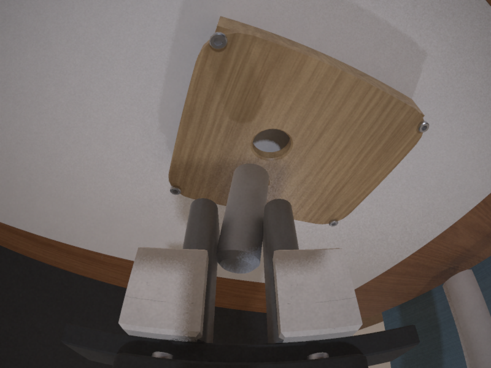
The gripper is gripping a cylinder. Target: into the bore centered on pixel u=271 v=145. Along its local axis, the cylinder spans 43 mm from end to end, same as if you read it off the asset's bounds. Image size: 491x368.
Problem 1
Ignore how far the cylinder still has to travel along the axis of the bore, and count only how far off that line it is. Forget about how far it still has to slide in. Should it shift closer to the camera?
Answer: Yes
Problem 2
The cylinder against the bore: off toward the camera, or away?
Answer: away
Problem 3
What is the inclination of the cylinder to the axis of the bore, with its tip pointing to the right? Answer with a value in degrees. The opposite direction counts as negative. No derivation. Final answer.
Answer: 8
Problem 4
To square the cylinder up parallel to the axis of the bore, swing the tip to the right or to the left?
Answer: left
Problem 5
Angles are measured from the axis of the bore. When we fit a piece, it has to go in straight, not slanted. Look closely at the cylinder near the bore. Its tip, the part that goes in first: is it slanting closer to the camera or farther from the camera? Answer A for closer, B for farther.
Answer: B
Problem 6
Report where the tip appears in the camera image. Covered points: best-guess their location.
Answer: (251, 173)
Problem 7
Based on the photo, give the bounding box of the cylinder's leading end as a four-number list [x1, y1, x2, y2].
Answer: [239, 163, 264, 182]
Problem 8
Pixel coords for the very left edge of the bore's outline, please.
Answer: (252, 146)
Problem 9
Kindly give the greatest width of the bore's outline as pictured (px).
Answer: 39
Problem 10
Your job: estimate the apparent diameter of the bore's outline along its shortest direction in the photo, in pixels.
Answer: 29
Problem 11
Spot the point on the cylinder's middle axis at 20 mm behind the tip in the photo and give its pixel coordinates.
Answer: (245, 211)
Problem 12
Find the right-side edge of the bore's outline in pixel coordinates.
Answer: (291, 144)
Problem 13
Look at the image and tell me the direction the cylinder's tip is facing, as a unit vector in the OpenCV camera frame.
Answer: [0.13, -0.72, 0.68]
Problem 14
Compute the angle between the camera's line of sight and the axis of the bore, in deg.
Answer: 41
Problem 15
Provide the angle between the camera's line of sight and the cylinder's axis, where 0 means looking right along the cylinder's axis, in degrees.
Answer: 45
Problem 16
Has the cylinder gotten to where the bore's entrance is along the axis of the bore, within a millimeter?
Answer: no
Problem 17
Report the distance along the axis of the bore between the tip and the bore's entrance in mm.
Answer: 15.3 mm
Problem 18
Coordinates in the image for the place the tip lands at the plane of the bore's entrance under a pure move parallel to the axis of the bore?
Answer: (251, 149)
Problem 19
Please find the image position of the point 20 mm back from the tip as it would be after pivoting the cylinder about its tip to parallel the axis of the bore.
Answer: (252, 212)
